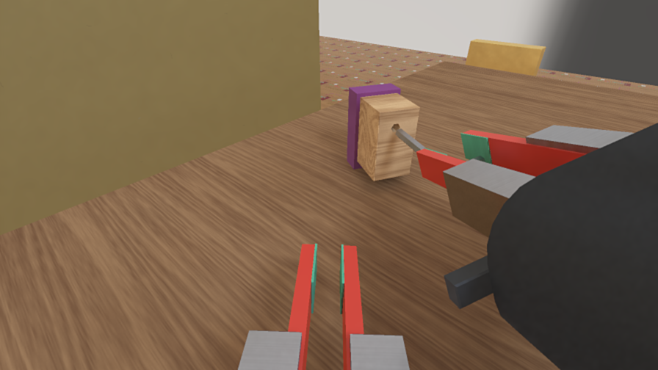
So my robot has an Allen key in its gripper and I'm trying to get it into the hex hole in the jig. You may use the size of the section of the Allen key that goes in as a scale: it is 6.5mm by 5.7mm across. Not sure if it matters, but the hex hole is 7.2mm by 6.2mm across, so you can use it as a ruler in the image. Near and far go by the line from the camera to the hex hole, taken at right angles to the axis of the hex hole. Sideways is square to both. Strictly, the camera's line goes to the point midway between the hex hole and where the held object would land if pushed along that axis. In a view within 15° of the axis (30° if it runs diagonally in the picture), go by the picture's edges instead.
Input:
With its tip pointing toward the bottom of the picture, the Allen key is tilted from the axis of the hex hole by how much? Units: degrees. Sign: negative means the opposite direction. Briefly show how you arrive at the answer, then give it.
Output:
Tip at (398, 132)
20 mm back along its center line: (413, 144)
If it were straight, that would be at (413, 144)
The difference has a component of 0.0 px toward the bottom of the picture
At about 1.56 px/mm, that's 0.0 / 1.56 = 0.0 mm
Its back end leans asin(0.0 / 20) = 0° that way
Final answer: 0

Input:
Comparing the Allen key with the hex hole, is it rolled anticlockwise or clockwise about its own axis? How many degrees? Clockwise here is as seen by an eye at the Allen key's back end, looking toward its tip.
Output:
Can't tell exactly from this view: probably between 5° anticlockwise and 38° anticlockwise. A closer look or another angle would help.

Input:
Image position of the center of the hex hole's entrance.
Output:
(395, 127)

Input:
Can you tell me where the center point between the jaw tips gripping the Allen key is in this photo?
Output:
(445, 153)

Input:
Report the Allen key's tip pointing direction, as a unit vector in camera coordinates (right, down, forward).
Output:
[-0.32, -0.52, 0.79]

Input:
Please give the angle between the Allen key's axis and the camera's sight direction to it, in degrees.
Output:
39°

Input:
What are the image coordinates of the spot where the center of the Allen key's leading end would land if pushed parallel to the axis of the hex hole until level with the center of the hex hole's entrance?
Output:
(396, 129)

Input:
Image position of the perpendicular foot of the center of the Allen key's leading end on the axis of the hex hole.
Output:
(398, 130)

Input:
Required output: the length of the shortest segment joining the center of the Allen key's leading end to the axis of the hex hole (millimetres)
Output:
1.7 mm

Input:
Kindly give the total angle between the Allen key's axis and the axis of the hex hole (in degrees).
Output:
0°
